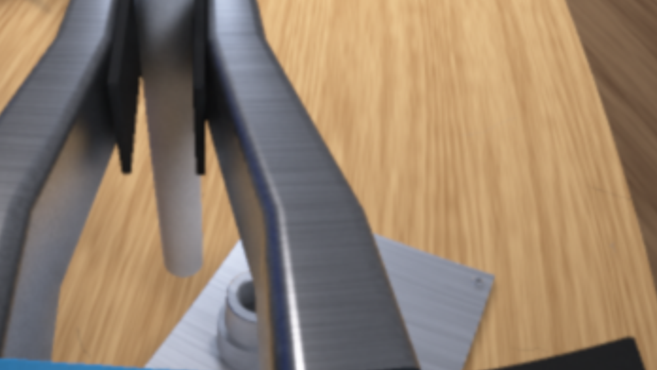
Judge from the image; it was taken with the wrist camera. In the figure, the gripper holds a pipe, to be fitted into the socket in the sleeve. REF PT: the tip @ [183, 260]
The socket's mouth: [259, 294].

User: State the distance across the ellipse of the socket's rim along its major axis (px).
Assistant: 42

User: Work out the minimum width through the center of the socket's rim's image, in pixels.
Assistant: 35

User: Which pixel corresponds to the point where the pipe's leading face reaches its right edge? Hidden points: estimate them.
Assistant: [203, 261]

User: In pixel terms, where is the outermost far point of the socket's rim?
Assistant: [260, 277]

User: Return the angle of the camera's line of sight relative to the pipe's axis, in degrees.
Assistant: 28

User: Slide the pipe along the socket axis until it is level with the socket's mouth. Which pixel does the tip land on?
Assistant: [183, 274]

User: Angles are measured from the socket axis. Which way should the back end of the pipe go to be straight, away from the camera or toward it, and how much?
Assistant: Away from the camera, 4 degrees.

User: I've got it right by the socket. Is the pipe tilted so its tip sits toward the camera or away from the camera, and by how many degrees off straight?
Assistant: Tip away from the camera, 4°

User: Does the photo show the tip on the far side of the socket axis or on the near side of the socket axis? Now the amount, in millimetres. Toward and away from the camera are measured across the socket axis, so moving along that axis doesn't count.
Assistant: 5.7 mm to the far side

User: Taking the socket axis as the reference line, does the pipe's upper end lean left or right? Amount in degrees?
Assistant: 1° left

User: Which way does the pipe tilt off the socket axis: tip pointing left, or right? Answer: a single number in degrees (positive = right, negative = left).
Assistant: 1

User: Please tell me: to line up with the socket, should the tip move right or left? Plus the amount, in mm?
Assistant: 21.1 mm right

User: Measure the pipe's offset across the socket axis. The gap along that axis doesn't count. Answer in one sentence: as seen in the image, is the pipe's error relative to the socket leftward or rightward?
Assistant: Its error is leftward.
